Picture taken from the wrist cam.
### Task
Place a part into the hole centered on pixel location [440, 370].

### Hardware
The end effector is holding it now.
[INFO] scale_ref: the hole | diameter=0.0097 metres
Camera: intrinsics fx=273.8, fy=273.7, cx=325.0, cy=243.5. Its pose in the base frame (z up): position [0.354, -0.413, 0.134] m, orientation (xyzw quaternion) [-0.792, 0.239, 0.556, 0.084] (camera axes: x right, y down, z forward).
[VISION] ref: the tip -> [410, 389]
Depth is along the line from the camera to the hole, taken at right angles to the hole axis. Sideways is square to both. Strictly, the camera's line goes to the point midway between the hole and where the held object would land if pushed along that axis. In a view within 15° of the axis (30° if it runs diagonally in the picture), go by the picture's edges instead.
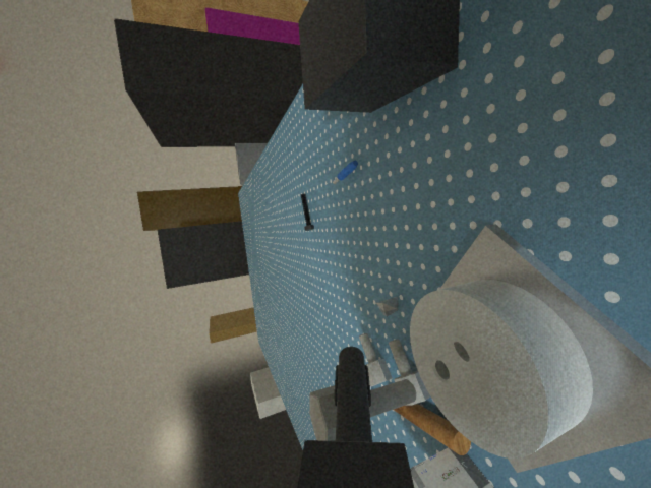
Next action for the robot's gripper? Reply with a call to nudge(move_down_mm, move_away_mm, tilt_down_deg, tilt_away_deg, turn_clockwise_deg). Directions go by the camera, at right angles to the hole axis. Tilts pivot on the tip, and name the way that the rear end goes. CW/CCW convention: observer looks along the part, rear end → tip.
nudge(-2.8, 8.2, 3, 2, 0)
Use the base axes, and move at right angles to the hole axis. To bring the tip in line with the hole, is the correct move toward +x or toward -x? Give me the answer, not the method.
-x
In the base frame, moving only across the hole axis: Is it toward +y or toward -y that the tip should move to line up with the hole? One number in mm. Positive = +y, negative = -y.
1.7
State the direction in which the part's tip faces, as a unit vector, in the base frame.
[-0.02, -0.05, -1.00]
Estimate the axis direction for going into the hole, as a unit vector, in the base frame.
[0.00, 0.00, -1.00]
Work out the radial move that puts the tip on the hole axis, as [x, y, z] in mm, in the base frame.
[-8.5, 1.7, 0.0]
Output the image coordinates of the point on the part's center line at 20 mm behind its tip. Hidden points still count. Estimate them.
[373, 402]
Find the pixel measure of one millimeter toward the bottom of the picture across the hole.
2.2
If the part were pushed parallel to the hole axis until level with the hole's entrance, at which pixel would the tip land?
[452, 372]
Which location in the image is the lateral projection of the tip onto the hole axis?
[400, 386]
